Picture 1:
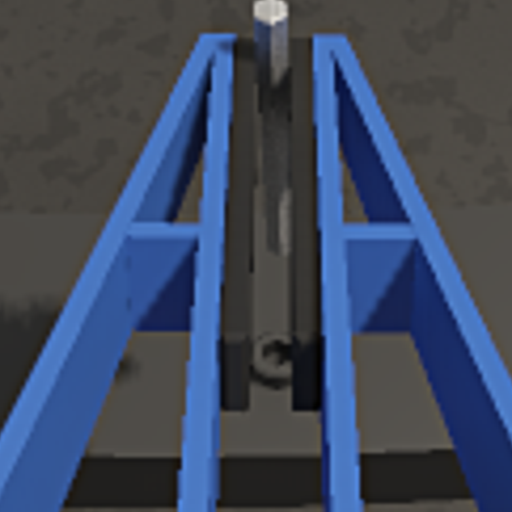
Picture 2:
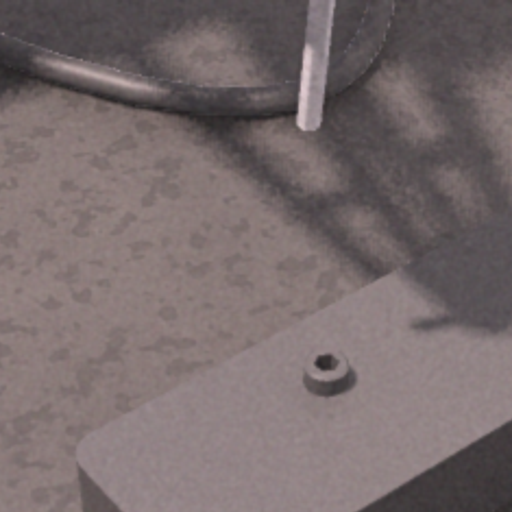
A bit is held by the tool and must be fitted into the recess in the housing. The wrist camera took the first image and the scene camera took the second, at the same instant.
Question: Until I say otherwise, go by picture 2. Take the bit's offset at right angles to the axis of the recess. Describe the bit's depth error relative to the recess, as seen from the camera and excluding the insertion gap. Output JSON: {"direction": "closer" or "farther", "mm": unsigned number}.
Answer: {"direction": "farther", "mm": 4}

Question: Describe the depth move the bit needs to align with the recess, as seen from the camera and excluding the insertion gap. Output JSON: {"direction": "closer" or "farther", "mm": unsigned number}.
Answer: {"direction": "closer", "mm": 4}

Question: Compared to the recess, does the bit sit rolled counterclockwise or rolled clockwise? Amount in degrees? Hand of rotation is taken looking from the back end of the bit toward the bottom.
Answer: Hard to tell from this view: somewhere between 15.0° clockwise and 19.0° counterclockwise. I'd look again from closer, or from another side.

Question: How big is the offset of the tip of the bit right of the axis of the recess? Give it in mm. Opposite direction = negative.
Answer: -3

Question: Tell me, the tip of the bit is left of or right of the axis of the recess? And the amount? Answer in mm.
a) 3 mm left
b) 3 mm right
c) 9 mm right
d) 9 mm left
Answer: a

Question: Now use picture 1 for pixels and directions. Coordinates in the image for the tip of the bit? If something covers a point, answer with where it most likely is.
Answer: (281, 244)

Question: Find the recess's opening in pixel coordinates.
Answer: (277, 353)

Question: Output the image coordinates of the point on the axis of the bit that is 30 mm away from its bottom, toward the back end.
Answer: (272, 53)

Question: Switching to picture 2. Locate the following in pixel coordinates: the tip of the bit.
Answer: (308, 125)

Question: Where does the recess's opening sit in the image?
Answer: (326, 362)

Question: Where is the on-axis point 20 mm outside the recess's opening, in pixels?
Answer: (331, 254)

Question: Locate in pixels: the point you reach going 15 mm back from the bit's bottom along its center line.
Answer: (319, 24)

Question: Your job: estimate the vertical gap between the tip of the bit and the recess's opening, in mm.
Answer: 38 mm

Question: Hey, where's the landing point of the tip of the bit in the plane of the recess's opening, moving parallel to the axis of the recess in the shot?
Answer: (302, 341)

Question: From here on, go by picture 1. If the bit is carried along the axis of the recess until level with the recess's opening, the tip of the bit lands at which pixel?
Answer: (278, 394)

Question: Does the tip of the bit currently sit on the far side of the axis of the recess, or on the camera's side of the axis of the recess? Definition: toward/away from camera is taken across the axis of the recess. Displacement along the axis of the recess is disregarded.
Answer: Camera's side

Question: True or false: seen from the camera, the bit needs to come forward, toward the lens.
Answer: False
